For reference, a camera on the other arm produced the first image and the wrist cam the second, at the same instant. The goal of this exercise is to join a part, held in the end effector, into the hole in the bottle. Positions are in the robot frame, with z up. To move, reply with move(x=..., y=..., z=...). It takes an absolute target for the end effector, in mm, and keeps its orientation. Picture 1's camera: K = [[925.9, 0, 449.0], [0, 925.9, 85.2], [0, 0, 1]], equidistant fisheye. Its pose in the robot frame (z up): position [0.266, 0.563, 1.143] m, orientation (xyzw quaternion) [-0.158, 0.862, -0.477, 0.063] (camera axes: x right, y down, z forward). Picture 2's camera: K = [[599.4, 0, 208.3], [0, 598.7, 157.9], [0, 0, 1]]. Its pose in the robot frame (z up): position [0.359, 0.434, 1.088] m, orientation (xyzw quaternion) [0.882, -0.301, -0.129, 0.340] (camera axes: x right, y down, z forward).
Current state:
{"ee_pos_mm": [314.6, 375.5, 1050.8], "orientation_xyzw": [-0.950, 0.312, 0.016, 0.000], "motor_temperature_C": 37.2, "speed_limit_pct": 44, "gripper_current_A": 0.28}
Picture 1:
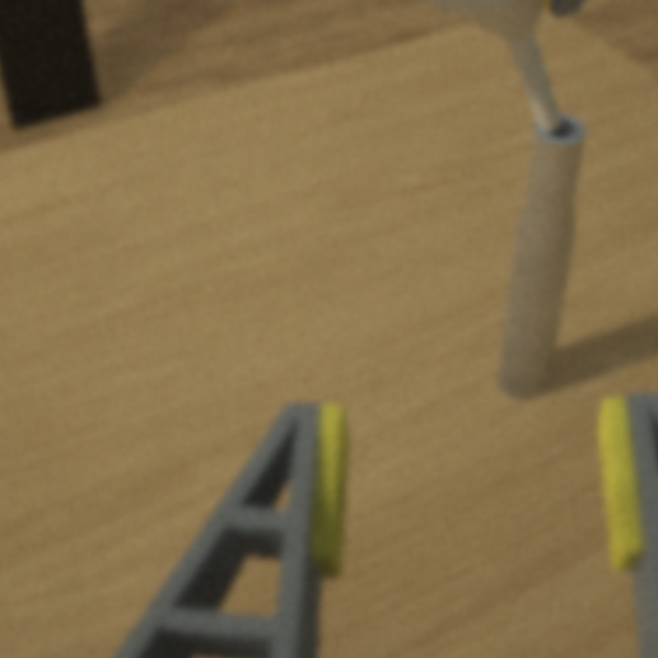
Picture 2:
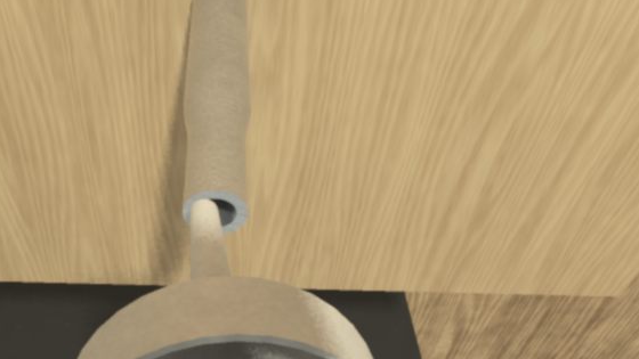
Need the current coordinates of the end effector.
[314.6, 375.5, 1050.8]

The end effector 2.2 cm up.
move(x=314.6, y=375.5, z=1072.8)

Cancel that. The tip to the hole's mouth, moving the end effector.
move(x=312.9, y=369.6, z=1046.0)
